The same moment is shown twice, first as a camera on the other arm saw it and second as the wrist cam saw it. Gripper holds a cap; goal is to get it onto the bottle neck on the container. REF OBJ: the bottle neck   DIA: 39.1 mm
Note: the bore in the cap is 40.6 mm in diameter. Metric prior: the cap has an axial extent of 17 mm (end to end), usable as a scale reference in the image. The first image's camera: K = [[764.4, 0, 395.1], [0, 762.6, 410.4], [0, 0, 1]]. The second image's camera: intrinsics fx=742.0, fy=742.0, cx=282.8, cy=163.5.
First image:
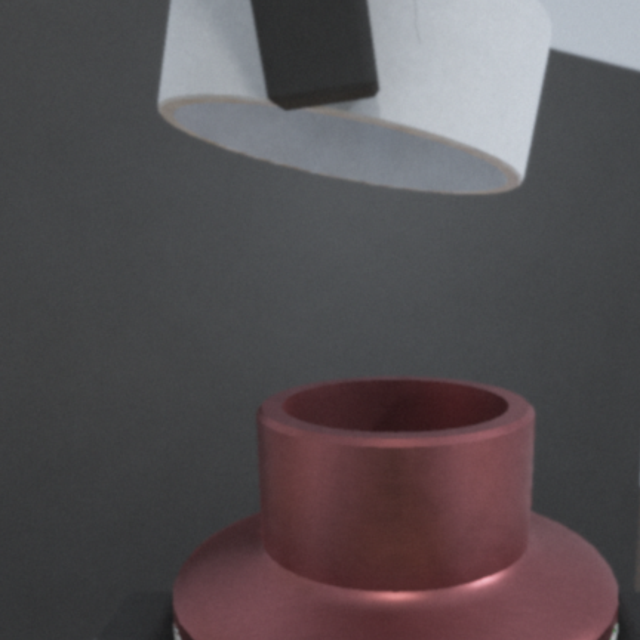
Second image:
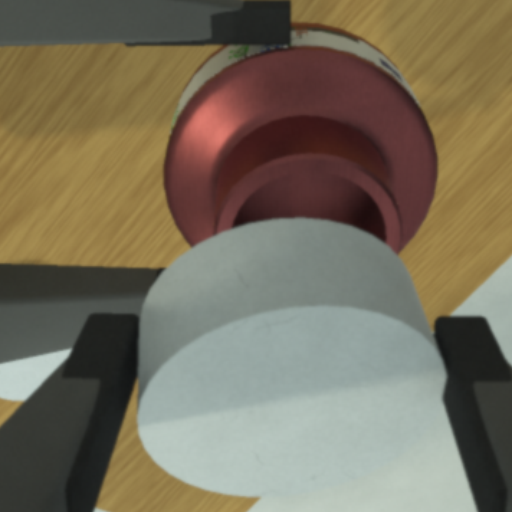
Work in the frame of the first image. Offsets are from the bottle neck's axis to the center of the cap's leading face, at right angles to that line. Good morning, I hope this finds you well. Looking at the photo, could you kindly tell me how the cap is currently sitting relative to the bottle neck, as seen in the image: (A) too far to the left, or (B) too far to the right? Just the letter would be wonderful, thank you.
A
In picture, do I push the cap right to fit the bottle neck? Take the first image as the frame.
Yes
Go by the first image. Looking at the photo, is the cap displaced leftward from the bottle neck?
Yes
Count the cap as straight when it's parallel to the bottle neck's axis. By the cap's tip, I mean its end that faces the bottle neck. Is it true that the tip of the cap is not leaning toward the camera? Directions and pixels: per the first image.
No
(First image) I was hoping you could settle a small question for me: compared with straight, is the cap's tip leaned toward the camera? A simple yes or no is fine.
Yes
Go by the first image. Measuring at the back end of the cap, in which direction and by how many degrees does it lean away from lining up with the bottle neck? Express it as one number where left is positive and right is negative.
-10°
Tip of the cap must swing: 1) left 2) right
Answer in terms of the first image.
2
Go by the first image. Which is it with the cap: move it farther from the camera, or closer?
Move it farther from the camera, 6.6 mm.
